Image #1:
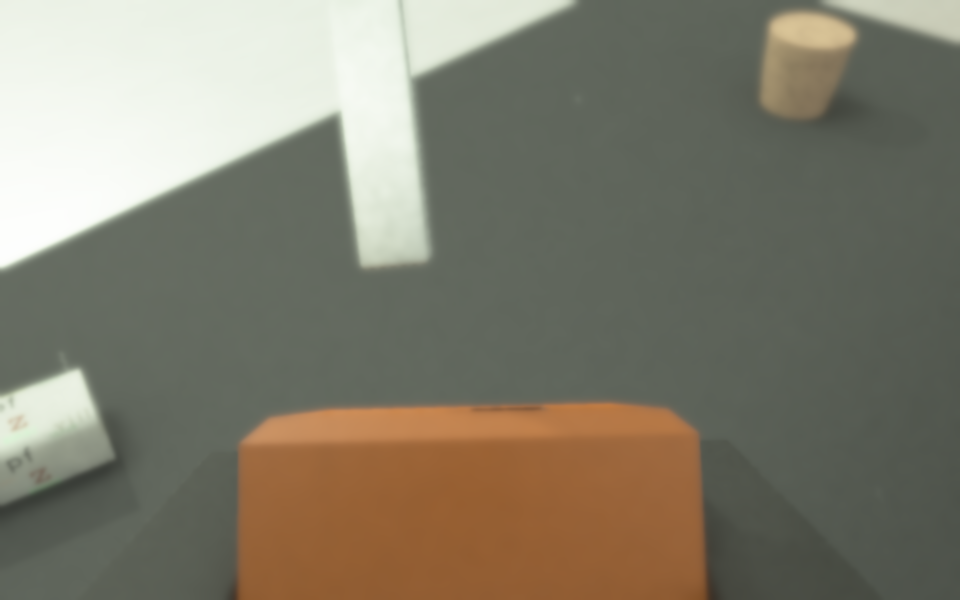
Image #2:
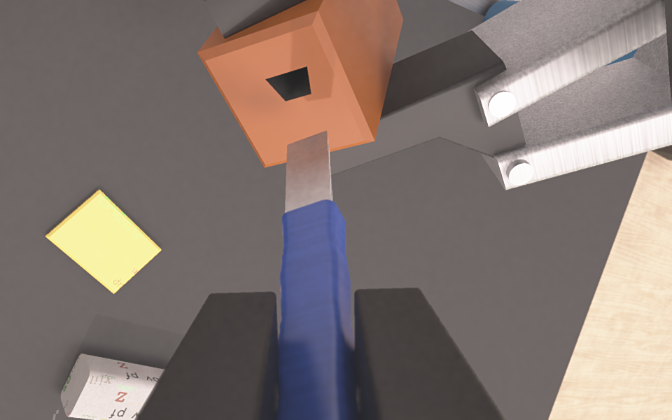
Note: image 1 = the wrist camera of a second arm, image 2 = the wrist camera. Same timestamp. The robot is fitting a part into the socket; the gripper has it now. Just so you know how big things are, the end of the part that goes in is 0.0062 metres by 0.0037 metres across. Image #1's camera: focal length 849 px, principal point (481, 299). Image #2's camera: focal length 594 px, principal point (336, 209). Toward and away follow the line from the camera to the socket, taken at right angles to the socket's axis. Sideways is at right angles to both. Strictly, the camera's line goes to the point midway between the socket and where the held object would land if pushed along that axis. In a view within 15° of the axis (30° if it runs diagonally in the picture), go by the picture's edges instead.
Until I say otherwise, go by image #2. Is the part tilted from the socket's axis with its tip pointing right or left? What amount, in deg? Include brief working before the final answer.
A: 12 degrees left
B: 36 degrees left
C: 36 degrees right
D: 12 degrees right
Tip at (312, 146)
30 mm back along its center line: (315, 311)
If it were straight, that would be at (253, 307)
The difference has a component of 58.3 px right
At about 9.24 px/mm, that's 58.3 / 9.24 = 6.3 mm
Its tail end leans asin(6.3 / 30) = 12° that way, so its tip points left
Answer: A
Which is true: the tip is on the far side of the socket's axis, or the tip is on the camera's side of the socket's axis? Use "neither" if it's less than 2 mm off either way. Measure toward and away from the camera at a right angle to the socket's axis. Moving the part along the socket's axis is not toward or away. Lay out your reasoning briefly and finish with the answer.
Image #2: tip at (312, 146), socket at (292, 85)
Image #1: tip at (398, 263), socket at (508, 409)
Let g be the gap along the axis, d the offset away from image #2's camera, and s the offset to the right in image #2
s ≈ 6.2 mm
In image #2 it looks 6.6 mm out along the axis: 0.55 g + 0.83 d - 0.05 s = 6.6
In image #1 it looks 8.4 mm out along the axis: 1.0 g + 0.02 d - 0.02 s = 8.4
Solving: g = 8.5 mm, d = 2.7 mm
Answer: Far side
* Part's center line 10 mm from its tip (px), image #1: (376, 85)
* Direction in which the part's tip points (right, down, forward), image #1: [0.11, 0.99, 0.10]
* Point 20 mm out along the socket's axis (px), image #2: (254, 164)
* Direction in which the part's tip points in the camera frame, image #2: [-0.04, -0.67, 0.74]
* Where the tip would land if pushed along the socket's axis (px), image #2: (323, 115)
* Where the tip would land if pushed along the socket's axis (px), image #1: (400, 413)
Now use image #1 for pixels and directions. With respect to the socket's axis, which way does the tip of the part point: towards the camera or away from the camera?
Away
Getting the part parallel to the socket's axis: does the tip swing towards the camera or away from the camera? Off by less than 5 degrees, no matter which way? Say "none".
Towards
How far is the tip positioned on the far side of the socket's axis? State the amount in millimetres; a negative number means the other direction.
-2.5
